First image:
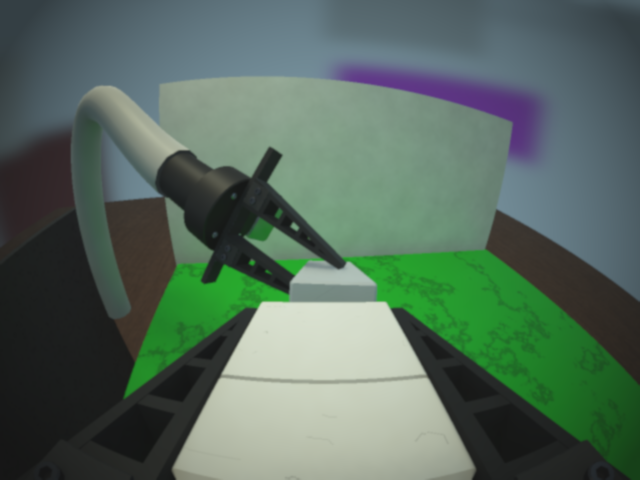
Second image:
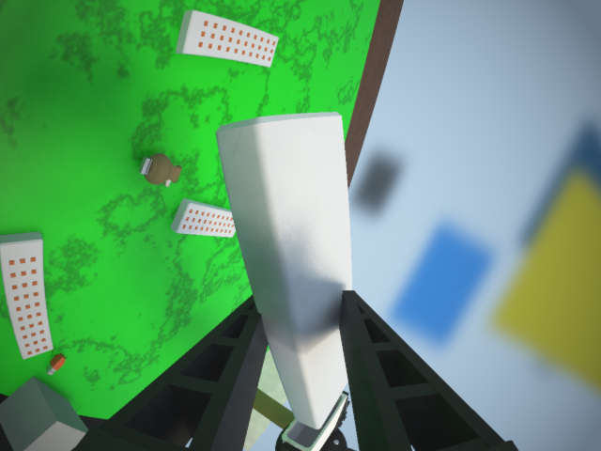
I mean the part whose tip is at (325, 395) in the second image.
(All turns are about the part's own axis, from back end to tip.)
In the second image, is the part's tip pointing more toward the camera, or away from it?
Away

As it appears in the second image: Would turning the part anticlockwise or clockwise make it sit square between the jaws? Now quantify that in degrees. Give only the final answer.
29 degrees anticlockwise

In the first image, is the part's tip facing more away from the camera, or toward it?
Toward
